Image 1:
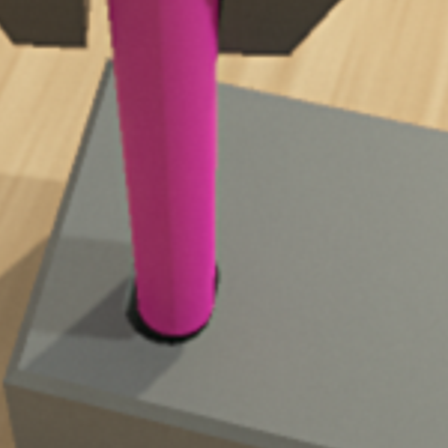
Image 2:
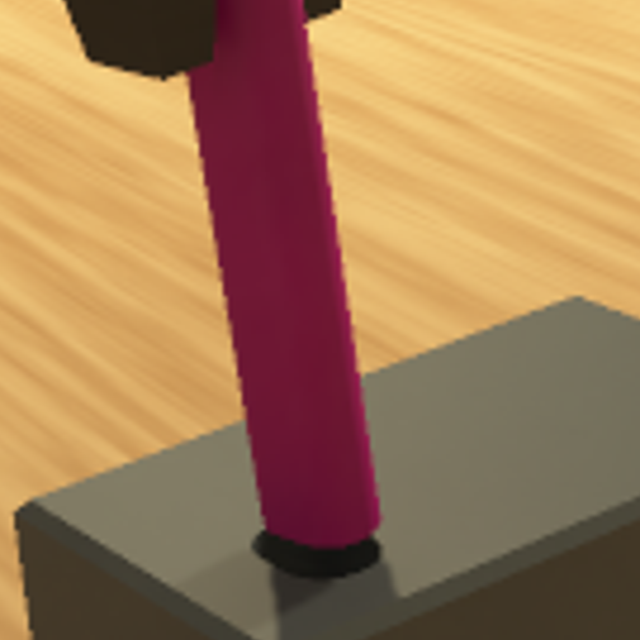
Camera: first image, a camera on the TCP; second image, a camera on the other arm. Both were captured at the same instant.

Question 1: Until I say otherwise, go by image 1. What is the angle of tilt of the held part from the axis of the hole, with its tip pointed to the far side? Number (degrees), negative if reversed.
-0.4
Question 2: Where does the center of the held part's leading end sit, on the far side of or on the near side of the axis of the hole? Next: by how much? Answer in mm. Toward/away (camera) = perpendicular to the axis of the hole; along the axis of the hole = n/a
Near side, 0.4 mm
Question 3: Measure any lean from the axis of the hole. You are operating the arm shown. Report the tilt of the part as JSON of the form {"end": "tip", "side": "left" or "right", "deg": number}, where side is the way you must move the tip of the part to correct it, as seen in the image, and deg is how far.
{"end": "tip", "side": "left", "deg": 4.1}
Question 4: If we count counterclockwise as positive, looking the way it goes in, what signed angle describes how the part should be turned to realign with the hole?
-11.6°
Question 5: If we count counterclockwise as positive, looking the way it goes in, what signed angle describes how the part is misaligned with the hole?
11.6°
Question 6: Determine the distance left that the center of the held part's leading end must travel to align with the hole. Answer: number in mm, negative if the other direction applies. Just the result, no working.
0.3
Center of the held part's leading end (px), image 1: (176, 284)
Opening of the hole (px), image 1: (172, 289)
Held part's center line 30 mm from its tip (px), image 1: (166, 67)
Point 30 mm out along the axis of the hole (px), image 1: (195, 85)
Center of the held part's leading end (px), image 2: (321, 519)
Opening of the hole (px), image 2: (316, 547)
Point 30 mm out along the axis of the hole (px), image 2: (275, 117)
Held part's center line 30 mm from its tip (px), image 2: (253, 95)
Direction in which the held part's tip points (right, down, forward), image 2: [0.17, 0.90, 0.40]
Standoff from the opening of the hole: 2.1 mm
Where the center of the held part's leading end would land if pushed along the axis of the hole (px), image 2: (324, 547)
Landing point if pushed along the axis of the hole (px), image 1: (175, 295)
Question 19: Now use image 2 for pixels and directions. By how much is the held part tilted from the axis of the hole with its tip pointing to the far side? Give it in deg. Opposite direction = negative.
2.4
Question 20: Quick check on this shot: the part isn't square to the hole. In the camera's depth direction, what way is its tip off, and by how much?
Away from the camera, 2.4°
